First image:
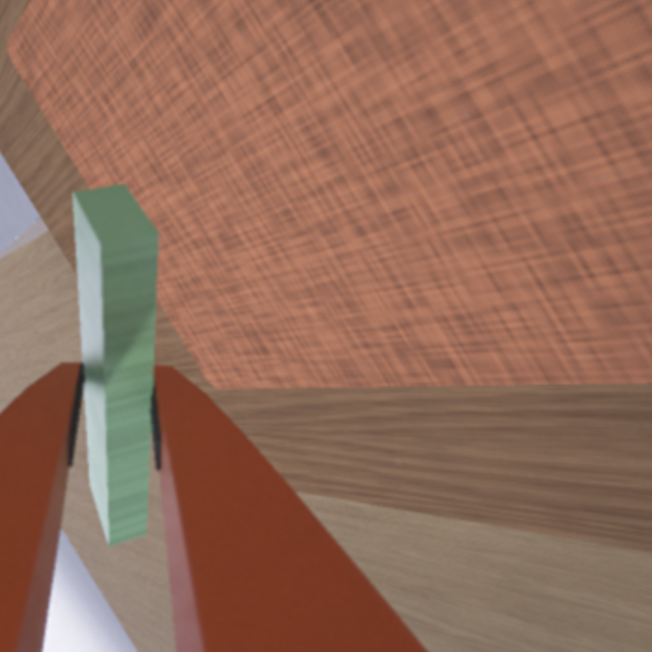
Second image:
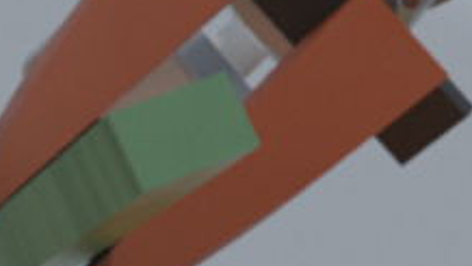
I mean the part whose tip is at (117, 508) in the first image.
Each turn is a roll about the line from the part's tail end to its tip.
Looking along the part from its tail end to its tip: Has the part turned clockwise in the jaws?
no
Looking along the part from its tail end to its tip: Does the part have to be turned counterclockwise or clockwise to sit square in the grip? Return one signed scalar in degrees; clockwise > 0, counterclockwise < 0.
19.3
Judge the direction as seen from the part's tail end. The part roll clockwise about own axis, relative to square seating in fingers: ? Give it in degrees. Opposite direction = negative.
-19.3
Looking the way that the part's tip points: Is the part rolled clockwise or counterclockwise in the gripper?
counterclockwise
